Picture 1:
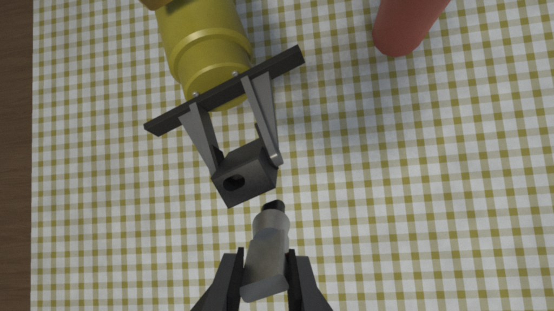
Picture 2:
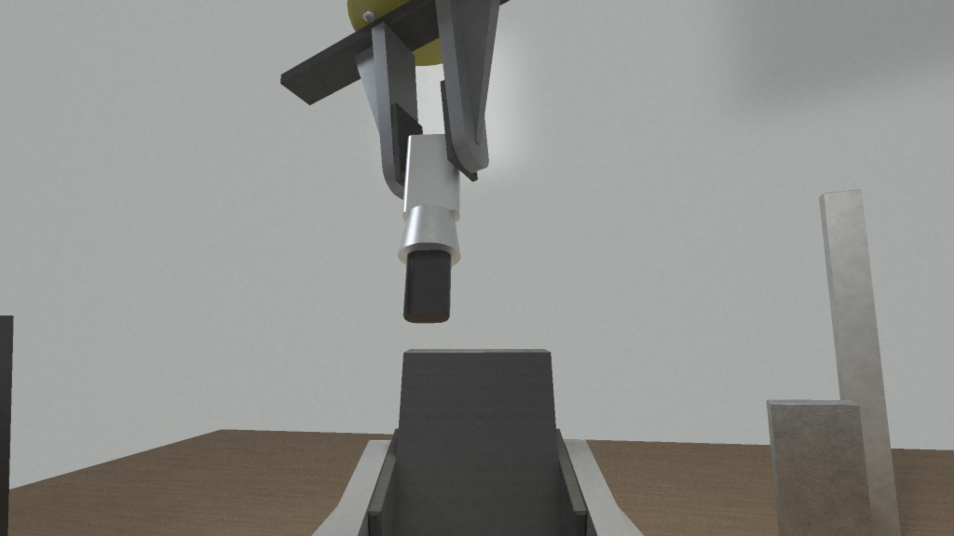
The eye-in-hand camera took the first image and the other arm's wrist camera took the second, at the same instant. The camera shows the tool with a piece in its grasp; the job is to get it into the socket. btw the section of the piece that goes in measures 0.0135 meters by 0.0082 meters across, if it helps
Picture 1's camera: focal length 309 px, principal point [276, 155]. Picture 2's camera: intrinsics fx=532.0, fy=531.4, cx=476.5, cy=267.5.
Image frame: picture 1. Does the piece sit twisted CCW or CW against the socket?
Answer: It sits twisted 3° CW.
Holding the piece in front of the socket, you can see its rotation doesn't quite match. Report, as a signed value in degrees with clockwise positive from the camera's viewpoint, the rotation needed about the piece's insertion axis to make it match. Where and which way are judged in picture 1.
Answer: -3 degrees
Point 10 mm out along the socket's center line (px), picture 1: [230, 189]
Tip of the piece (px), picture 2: [426, 318]
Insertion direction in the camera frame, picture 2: [0.00, 0.89, -0.46]
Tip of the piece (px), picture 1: [273, 207]
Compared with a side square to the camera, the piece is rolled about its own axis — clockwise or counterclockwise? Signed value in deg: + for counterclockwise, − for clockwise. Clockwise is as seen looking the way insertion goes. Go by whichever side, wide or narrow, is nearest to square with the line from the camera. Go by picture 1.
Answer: 30
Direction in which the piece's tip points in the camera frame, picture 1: [0.04, -0.28, 0.96]
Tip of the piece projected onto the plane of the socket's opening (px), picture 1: [274, 194]
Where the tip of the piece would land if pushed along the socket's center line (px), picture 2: [423, 379]
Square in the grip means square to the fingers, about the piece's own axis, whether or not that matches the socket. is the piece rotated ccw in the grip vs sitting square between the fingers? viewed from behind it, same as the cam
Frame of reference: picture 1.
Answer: yes
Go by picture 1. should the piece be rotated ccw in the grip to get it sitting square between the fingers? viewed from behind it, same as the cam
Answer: no
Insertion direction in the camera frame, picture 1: [0.04, -0.28, 0.96]
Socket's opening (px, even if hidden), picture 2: [495, 358]
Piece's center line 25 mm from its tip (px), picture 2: [429, 242]
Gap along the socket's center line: 17.8 mm
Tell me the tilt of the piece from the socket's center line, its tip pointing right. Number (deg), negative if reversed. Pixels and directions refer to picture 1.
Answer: 0
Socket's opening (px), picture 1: [233, 182]
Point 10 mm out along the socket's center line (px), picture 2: [495, 320]
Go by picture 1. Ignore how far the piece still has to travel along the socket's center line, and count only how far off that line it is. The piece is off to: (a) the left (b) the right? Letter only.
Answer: b
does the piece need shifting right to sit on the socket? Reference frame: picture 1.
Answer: no
